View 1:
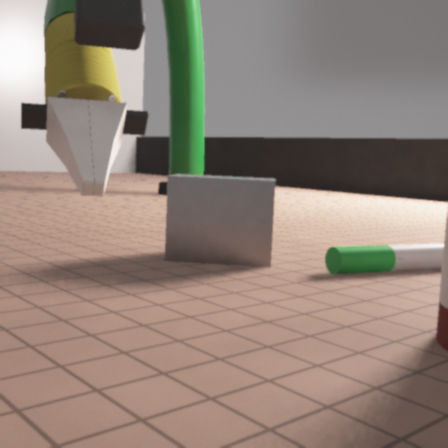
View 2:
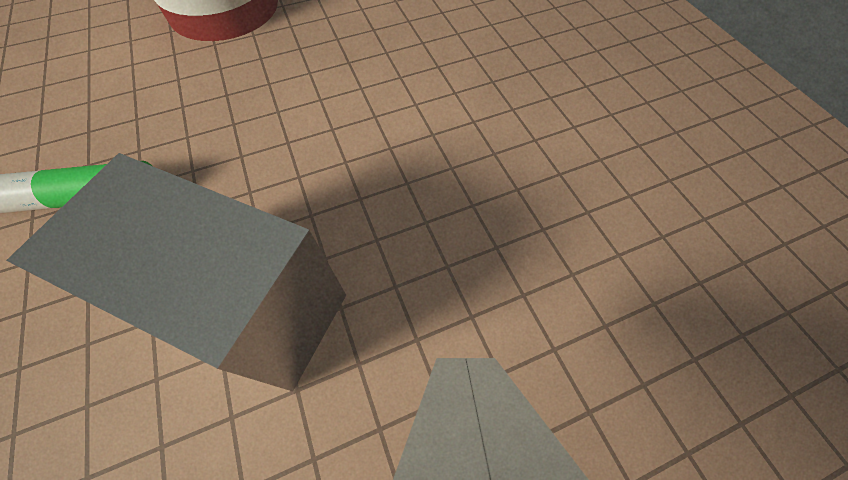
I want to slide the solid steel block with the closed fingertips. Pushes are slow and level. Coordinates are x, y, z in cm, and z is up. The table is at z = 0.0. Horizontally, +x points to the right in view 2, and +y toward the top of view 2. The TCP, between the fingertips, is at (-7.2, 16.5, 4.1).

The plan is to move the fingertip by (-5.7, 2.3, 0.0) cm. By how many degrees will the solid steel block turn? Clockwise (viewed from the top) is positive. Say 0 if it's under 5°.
0

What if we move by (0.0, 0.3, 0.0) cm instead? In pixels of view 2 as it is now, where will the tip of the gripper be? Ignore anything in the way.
(463, 363)

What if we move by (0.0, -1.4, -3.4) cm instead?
(455, 437)

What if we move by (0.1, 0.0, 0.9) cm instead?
(474, 370)
